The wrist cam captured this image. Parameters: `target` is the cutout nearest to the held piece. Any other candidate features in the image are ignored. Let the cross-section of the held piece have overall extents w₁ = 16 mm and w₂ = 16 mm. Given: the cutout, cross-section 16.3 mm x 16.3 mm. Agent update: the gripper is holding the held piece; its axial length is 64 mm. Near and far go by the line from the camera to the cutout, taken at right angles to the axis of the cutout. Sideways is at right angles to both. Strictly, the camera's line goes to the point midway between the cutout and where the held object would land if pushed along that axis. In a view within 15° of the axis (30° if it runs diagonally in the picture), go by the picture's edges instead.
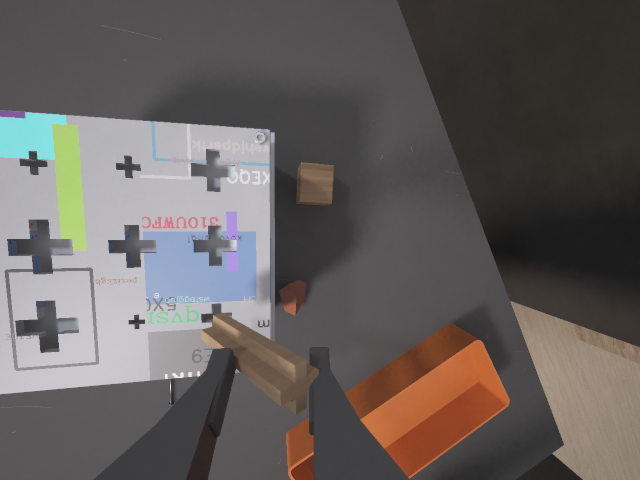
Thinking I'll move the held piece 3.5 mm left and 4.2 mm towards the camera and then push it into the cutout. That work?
Not yet. That move goes the wrong way. Tilt the held piece's rear end 29° left and 20° away from the camera, pivoting on its tip. Move the held piece 3.5 mm left and 4.2 mm away from the camera. Then guide it straight in.
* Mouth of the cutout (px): (216, 317)
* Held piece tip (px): (218, 329)
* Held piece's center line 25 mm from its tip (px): (242, 346)
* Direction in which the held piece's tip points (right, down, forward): [-0.70, -0.04, 0.71]
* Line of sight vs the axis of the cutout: 24°
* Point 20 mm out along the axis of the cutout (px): (207, 333)
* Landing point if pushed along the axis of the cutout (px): (226, 313)
